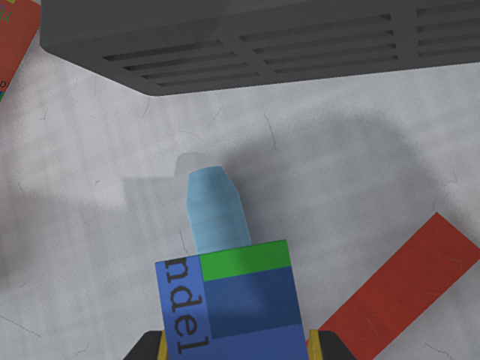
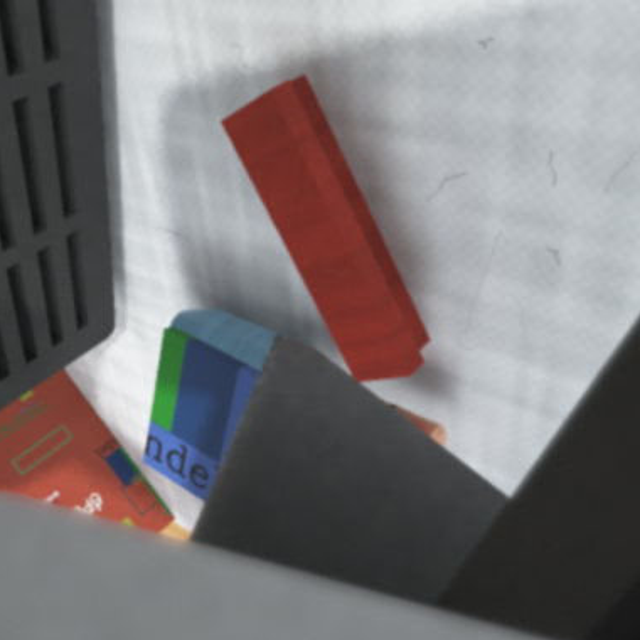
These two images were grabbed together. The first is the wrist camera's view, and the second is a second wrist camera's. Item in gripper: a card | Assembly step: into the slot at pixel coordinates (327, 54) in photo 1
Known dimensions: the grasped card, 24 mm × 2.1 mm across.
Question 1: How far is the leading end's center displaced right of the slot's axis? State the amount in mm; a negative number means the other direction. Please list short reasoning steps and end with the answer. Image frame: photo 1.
Leading end at (220, 250), slot at (327, 54)
Gap along the axis ≈ 36.7 mm
Pushed straight in, it lands at (222, 52)
Its miss has a component of 104.9 px left
Scale that way ≈ 5.33 px/mm
Offset = 104.9 / 5.33 = 19.7 mm
=> -19.7
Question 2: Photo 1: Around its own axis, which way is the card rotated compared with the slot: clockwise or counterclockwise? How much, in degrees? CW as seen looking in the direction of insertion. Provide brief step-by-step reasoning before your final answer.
Across its leading end, its midline runs from (155, 262) to (286, 238)
Matched to the slot, that would run from (164, 260) to (283, 239)
So it's rolled about 22° clockwise
=> 22° clockwise
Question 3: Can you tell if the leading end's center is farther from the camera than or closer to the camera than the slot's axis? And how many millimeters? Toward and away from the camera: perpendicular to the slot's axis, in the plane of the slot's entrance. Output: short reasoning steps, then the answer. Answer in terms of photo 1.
Photo 1: leading end at (220, 250), slot at (327, 54)
Photo 2: leading end at (156, 396), slot at (31, 170)
Let g be the gap along the axis, d the offset away from photo 1's camera, and s the offset to the right in photo 1
s ≈ -19.7 mm
In photo 1 it looks 33.1 mm out along the axis: 0.94 g + 0.33 d + 0.04 s = 33.1
In photo 2 it looks 17.9 mm across the axis (down is positive): -0.55 d - 0.84 s = 17.9
Solving: g = 36.9 mm, d = -2.5 mm
=> 2.5 mm closer
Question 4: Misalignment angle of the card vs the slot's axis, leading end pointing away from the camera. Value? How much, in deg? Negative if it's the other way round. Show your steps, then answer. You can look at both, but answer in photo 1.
If it were straight, the card would be seen about 94° from end-on
It's seen about 91° from end-on
Its rear end leans 94 - 91 = 3° closer to the camera, so its leading end points farther from the camera
=> 3
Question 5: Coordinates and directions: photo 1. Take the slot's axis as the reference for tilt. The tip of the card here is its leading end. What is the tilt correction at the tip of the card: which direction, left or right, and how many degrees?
Right, 10°
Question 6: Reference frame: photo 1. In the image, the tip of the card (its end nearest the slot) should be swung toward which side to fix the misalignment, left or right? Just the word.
right
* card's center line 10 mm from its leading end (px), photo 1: (230, 306)
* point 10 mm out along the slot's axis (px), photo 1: (327, 106)
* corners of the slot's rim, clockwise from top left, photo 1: (262, 60), (395, 43), (396, 48), (267, 64)
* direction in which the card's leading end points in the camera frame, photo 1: [-0.17, -0.98, 0.12]
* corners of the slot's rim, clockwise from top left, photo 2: (12, 101), (28, 95), (47, 228), (34, 236)
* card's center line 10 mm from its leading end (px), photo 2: (203, 423)
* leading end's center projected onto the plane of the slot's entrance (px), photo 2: (5, 279)
